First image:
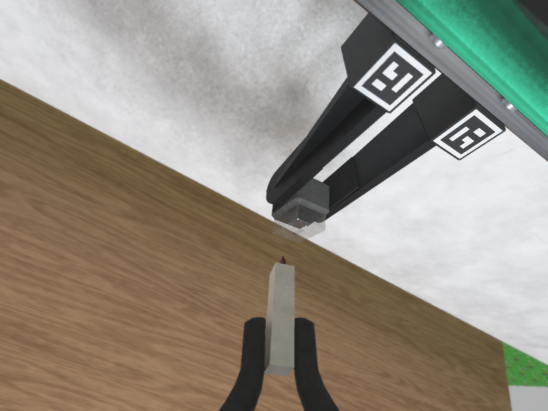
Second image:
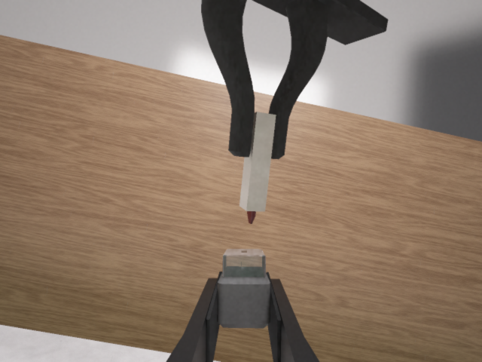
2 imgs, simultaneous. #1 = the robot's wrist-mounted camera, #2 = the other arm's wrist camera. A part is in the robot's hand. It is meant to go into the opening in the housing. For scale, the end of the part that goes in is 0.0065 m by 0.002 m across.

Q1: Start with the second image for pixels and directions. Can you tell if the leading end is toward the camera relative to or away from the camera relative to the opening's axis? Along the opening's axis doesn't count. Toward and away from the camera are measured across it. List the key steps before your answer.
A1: The second image: leading end at (250, 223), opening at (244, 251)
The first image: leading end at (282, 258), opening at (298, 232)
Let g be the gap along the axis, d the offset away from the second image's camera, and s the offset to the right in the second image
s ≈ 2.4 mm
In the second image it looks 11.8 mm out along the axis: 0.99 g + 0.12 d = 11.8
In the first image it looks -6.0 mm across the axis (right is positive): -0.57 d - 0.82 s = -6.0
Solving: g = 11.1 mm, d = 7.1 mm
=> away

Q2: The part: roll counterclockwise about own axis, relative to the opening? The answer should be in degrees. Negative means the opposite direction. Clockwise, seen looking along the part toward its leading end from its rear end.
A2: +19

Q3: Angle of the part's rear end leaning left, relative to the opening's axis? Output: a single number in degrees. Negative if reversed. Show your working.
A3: Leading end at (250, 223)
30 mm back along its center line: (257, 153)
If it were straight, that would be at (250, 155)
The difference has a component of 6.7 px right
At about 2.29 px/mm, that's 6.7 / 2.29 = 2.9 mm
Its rear end leans asin(2.9 / 30) = 6° that way, so its leading end points left
=> -6

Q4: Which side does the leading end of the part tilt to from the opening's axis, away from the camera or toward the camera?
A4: away

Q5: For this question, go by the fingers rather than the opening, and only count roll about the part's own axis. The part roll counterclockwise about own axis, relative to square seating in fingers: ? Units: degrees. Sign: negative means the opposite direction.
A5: -14

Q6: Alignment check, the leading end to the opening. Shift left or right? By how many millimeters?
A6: left, 2.4 mm
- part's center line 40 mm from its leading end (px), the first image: (278, 352)
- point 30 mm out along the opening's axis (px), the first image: (293, 300)
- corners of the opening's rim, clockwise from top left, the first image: (291, 233), (300, 228), (304, 230), (295, 235)
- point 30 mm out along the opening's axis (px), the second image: (244, 176)
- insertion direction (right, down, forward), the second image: [-0.01, 0.99, -0.16]
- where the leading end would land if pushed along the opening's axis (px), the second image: (250, 249)
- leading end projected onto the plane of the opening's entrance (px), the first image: (284, 235)

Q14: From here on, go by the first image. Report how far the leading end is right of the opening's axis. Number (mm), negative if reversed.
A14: -5.9
